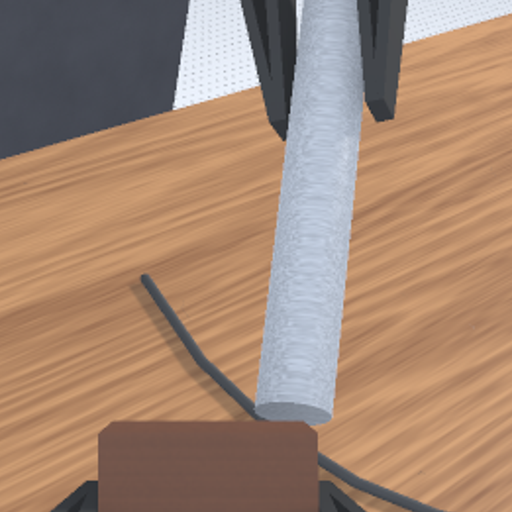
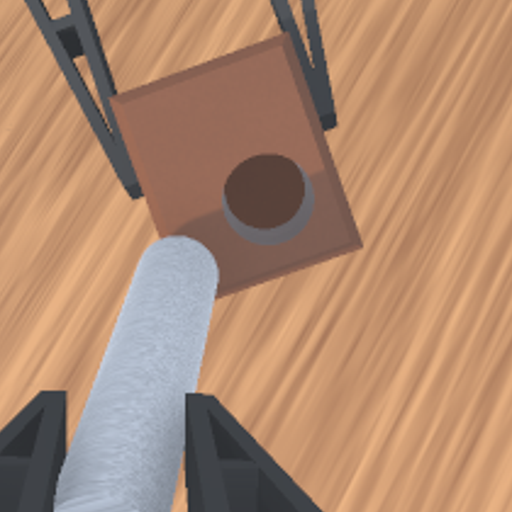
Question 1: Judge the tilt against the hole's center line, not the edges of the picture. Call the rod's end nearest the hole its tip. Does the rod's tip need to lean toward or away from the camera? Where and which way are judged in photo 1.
It needs to lean away from the camera.

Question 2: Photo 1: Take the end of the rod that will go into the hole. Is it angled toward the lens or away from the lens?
Toward the lens

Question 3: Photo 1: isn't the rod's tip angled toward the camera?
yes

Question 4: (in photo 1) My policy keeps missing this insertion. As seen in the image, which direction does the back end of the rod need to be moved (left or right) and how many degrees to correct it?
Left, 7 degrees

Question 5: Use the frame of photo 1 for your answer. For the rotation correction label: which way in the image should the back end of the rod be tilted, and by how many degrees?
Left, 7°

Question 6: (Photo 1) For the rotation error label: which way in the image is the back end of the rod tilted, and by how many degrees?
Right, 7°

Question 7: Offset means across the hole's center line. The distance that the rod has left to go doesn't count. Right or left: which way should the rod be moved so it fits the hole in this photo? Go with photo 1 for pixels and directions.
left

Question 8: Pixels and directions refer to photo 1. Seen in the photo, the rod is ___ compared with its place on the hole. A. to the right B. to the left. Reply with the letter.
A

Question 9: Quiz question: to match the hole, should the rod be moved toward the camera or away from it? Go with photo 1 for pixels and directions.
Toward it

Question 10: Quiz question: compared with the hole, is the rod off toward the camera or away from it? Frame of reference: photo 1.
Away from it

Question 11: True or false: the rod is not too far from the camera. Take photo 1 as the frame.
False
